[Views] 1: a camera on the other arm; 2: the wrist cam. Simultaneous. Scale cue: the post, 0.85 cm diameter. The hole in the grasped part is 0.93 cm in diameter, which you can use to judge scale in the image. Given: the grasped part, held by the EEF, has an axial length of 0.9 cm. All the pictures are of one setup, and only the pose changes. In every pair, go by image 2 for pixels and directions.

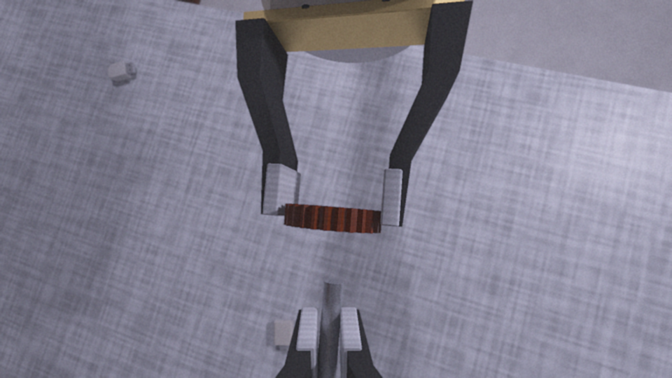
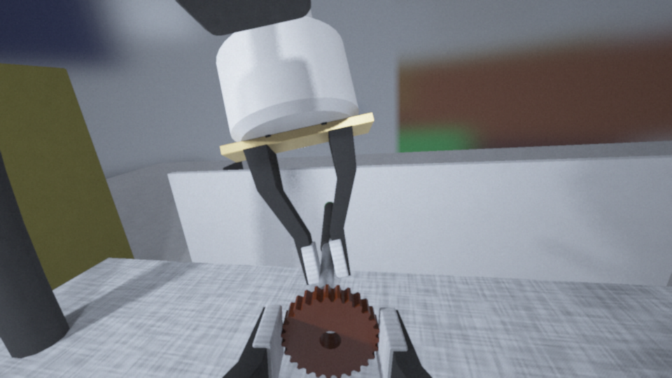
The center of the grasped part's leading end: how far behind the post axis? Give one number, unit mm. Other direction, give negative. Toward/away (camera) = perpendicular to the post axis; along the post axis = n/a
0.6
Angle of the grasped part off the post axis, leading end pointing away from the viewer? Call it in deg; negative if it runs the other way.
0
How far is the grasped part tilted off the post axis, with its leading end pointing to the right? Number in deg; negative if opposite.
0
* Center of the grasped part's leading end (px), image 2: (330, 324)
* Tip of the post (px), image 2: (326, 292)
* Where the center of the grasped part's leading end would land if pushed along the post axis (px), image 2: (331, 293)
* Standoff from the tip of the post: 22.5 mm

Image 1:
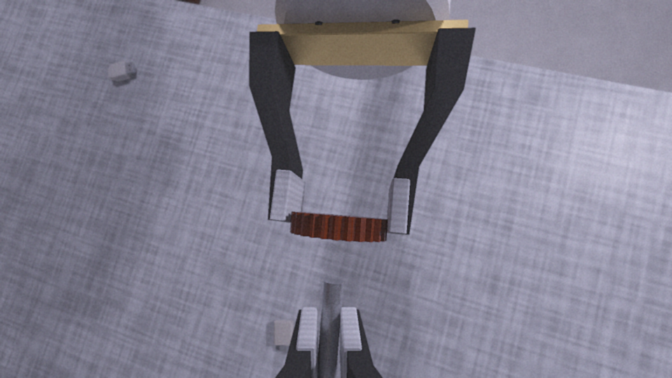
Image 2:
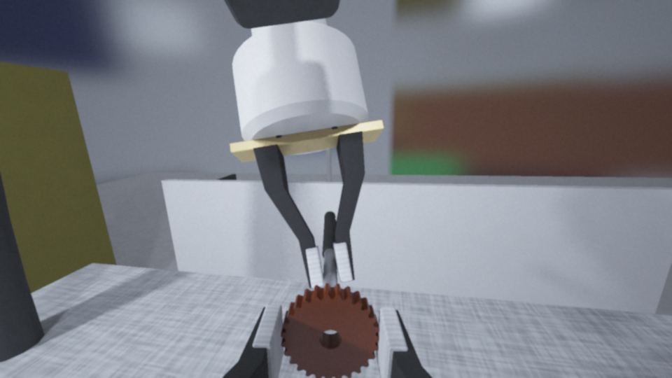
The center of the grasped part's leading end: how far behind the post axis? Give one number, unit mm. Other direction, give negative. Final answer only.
2.8
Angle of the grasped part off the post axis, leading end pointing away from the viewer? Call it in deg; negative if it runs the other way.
0
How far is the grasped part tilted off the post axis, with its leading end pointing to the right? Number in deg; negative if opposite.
0
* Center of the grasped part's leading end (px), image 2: (330, 325)
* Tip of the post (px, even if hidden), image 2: (330, 295)
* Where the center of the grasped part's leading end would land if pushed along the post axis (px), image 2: (330, 300)
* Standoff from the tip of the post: 19.2 mm
